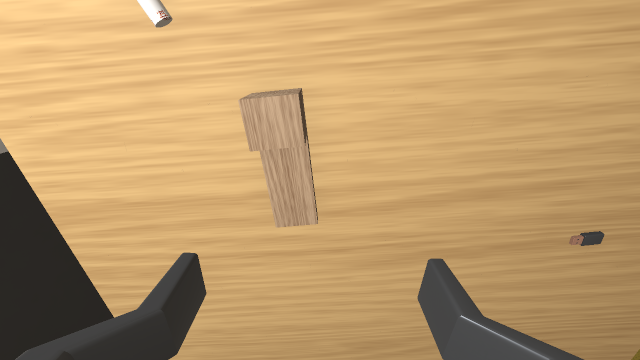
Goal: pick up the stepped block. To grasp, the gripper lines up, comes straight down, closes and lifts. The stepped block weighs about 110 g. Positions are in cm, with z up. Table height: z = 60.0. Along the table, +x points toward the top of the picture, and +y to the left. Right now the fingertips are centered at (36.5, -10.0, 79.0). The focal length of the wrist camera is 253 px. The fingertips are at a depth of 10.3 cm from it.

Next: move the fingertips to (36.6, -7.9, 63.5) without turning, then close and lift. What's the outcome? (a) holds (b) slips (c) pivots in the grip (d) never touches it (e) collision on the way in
a

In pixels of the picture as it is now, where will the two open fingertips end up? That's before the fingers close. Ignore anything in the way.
(247, 148) and (341, 151)
